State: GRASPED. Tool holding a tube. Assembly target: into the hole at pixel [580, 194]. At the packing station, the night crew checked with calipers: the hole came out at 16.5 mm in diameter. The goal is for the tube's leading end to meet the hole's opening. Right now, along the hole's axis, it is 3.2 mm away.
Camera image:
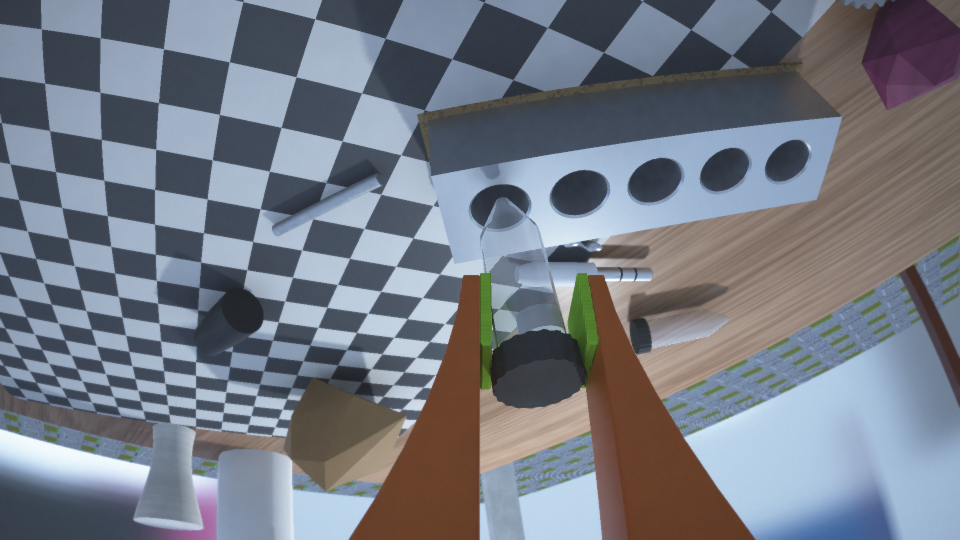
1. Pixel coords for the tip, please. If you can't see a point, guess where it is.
(502, 202)
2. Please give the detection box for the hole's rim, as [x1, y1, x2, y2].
[551, 171, 607, 216]
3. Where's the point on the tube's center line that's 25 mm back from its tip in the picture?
(516, 270)
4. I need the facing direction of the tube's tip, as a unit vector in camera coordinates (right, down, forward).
[-0.11, -0.73, 0.68]
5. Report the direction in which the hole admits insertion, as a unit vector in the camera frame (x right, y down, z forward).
[-0.11, -0.73, 0.68]
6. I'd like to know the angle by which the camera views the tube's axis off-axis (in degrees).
40.9
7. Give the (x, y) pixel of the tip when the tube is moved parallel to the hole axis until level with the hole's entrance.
(500, 195)
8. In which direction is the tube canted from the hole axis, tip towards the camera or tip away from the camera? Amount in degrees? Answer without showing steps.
0.0°
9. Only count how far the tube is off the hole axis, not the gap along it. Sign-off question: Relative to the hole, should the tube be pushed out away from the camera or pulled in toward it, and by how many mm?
Out away from the camera, 8.1 mm
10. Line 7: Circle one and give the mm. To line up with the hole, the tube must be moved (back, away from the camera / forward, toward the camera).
Back, away from the camera, 8.1 mm
